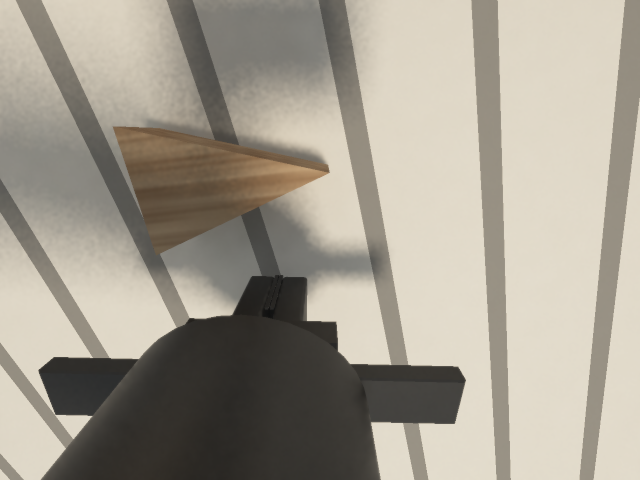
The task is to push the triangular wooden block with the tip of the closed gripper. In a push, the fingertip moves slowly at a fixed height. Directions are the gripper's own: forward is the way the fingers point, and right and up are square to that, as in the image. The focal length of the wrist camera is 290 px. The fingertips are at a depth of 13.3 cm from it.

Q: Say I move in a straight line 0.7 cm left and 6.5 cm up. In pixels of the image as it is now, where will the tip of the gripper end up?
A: [257, 148]

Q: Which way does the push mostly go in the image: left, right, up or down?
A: up

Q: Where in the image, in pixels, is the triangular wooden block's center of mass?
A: [213, 181]

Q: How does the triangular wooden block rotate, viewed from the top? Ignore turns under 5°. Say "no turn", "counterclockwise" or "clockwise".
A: counterclockwise
